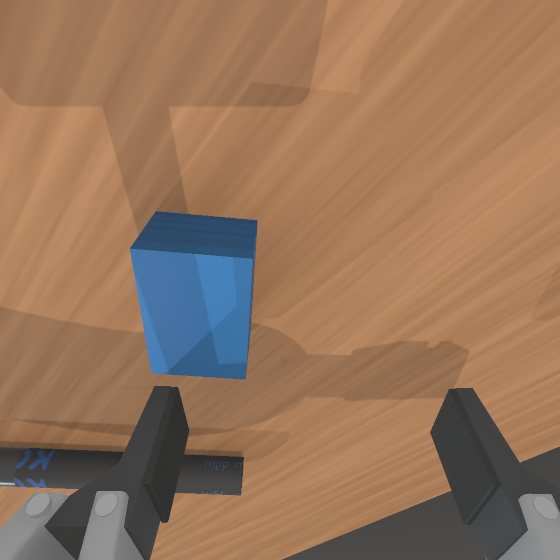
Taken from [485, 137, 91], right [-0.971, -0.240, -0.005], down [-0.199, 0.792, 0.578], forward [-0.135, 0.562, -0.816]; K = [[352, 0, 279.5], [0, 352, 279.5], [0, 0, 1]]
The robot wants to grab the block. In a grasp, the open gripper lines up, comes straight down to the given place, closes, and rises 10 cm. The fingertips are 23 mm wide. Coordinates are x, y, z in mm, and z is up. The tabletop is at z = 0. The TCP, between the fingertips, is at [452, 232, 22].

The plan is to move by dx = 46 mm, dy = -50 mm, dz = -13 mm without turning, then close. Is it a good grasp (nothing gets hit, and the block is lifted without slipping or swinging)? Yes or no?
Yes

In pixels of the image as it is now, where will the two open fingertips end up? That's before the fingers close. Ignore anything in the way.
[32, 223] and [353, 224]

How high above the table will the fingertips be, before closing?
9 mm

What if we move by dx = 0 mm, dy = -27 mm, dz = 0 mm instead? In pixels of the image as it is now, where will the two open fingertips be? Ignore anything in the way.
[193, 353] and [485, 354]

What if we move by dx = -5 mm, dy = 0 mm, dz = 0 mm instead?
[201, 411] and [453, 413]
